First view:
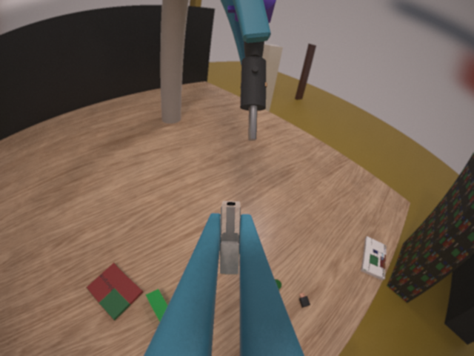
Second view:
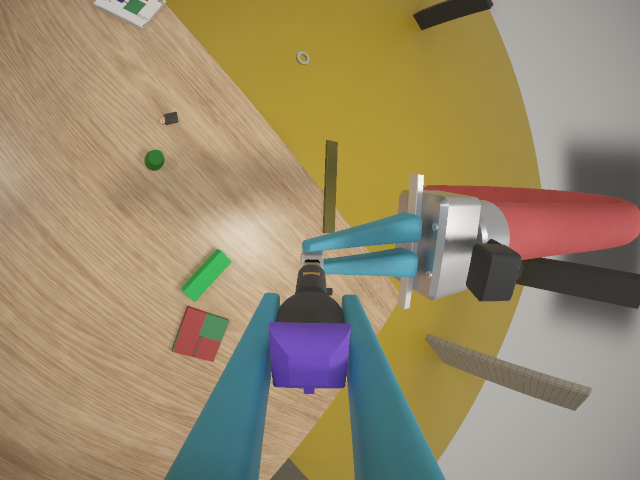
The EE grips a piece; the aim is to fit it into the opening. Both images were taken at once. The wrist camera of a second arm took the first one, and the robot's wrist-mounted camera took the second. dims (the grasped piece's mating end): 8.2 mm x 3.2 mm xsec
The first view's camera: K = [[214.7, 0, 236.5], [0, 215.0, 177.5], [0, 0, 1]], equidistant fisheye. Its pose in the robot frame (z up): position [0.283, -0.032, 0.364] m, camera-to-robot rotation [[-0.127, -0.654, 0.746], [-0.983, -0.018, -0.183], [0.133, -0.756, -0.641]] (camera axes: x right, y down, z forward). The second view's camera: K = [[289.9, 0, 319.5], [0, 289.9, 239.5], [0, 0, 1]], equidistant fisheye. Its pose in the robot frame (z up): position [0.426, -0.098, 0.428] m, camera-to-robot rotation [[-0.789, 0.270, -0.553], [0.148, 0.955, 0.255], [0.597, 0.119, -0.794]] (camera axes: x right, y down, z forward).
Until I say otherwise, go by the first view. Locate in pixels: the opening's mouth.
(231, 203)

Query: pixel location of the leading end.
(252, 139)

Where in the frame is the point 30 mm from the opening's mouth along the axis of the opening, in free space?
(233, 132)

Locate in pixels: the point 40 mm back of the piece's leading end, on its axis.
(253, 53)

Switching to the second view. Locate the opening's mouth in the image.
(312, 262)

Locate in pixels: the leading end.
(311, 265)

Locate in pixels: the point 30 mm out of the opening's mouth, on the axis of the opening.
(311, 283)

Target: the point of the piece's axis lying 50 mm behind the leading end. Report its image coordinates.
(310, 321)

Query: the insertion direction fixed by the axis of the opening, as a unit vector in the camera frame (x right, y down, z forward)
[-0.01, -0.26, 0.97]

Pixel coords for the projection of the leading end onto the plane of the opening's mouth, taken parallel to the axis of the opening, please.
(312, 248)

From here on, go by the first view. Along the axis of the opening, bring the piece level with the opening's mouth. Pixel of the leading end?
(249, 204)

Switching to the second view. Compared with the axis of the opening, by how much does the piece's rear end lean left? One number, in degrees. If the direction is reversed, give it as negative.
0

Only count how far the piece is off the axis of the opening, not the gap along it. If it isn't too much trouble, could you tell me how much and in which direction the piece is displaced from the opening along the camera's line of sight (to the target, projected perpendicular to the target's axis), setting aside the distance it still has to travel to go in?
8 mm toward the camera

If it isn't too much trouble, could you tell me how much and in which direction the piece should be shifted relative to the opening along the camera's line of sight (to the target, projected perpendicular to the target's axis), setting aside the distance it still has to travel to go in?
8 mm away from the camera

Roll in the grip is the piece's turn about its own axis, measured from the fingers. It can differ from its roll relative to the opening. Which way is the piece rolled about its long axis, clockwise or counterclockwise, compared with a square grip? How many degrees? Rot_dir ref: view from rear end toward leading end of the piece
0°
